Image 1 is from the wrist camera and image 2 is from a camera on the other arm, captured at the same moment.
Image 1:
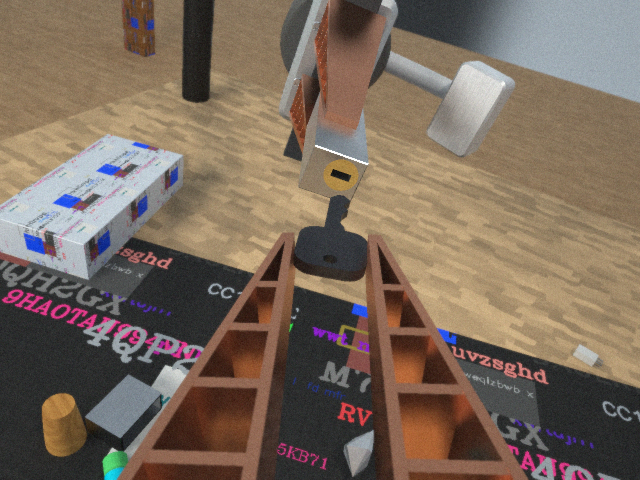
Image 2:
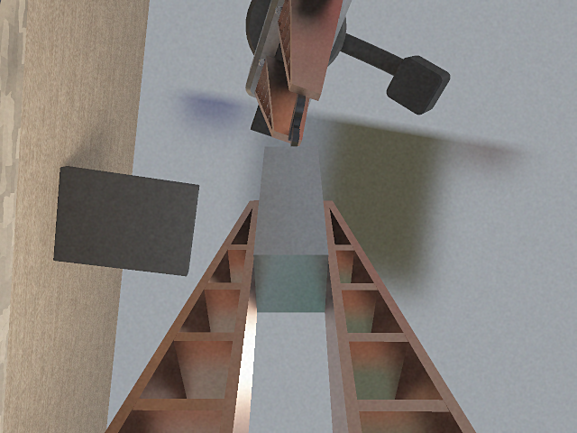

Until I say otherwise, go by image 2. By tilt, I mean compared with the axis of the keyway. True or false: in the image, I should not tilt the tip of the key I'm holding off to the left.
True
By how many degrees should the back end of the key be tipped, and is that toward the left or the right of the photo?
2°, toward the left.
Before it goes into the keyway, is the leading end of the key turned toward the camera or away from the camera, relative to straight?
toward
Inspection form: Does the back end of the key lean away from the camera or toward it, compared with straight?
The back end leans 6° away from the camera.
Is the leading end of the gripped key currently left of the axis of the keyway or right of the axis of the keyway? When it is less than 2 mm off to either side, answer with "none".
none
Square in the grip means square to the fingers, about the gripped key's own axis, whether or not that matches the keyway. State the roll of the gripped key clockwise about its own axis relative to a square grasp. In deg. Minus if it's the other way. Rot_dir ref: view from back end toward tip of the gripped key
8
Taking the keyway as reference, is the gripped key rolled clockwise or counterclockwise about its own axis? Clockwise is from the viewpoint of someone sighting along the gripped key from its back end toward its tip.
counterclockwise
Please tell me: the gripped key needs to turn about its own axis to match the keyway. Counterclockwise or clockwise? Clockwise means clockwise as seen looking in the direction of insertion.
clockwise
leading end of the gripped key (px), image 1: (340, 198)
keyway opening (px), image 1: (340, 175)
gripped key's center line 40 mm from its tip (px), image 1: (329, 263)
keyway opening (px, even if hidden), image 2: (295, 165)
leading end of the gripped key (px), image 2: (294, 144)
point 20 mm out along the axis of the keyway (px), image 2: (294, 140)
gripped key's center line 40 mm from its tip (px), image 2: (297, 112)
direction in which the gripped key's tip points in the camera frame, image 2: [-0.04, 0.51, -0.86]
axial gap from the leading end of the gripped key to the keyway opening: 17 mm
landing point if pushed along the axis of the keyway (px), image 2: (295, 165)
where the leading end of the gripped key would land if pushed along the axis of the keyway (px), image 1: (340, 175)
